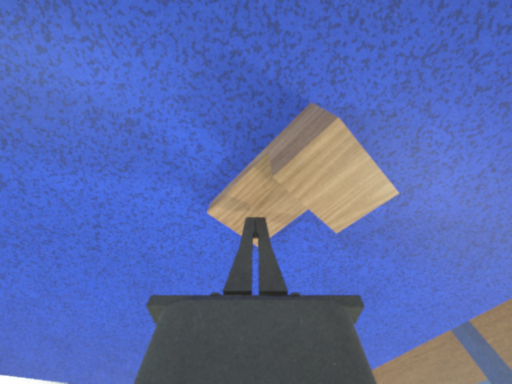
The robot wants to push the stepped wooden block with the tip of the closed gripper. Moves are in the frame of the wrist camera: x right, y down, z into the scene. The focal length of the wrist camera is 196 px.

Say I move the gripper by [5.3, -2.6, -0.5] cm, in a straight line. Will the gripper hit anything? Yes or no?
Yes

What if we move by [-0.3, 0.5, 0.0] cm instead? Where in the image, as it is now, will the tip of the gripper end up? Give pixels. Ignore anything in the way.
[252, 226]

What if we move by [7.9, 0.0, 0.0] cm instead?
[358, 219]

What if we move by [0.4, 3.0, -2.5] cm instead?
[261, 272]
